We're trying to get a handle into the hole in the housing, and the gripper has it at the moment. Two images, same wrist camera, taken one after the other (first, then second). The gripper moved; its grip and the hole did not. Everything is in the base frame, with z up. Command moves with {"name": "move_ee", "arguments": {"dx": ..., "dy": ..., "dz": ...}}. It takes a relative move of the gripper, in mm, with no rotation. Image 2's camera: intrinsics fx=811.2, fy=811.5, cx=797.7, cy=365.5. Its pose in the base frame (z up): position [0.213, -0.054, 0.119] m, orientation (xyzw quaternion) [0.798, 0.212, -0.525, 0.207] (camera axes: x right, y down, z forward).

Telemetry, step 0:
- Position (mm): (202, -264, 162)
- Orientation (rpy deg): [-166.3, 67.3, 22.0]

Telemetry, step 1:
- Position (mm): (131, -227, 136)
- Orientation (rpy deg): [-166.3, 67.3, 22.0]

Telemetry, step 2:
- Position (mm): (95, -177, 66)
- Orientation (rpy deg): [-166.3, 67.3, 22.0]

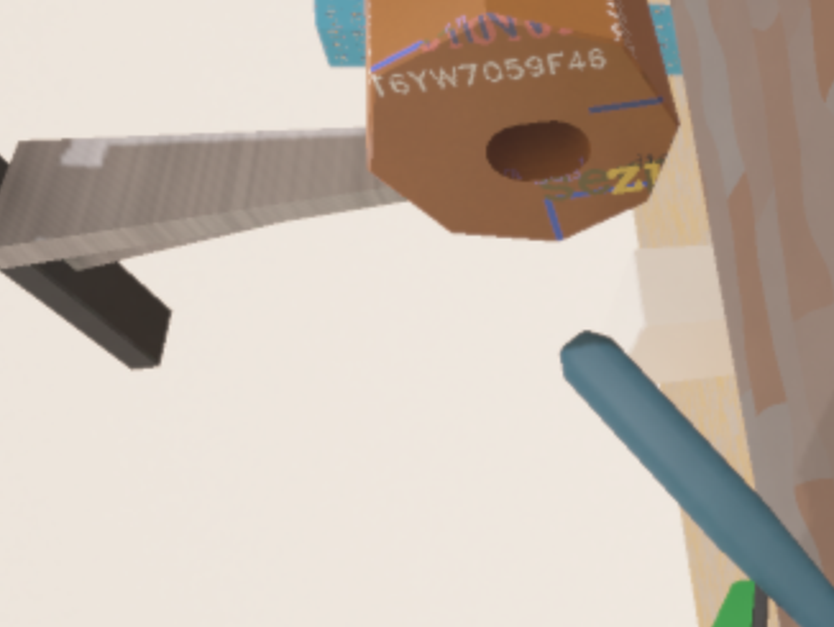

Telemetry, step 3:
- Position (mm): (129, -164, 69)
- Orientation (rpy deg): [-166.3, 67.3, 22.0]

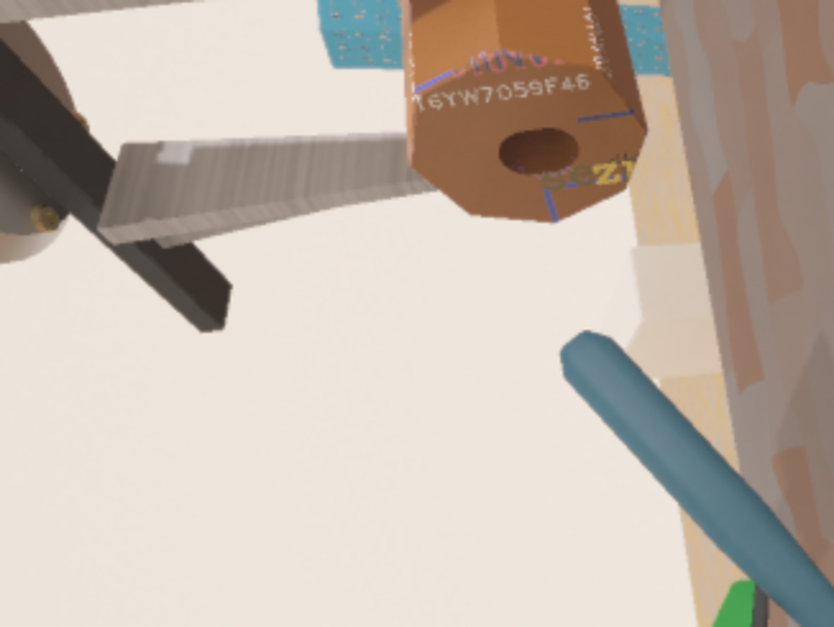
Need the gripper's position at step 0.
(202, -264, 162)
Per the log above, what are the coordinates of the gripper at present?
(129, -164, 69)
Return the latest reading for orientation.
[-166.3, 67.3, 22.0]
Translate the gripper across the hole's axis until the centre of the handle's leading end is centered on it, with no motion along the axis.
{"name": "move_ee", "arguments": {"dx": 8, "dy": 17, "dz": 3}}
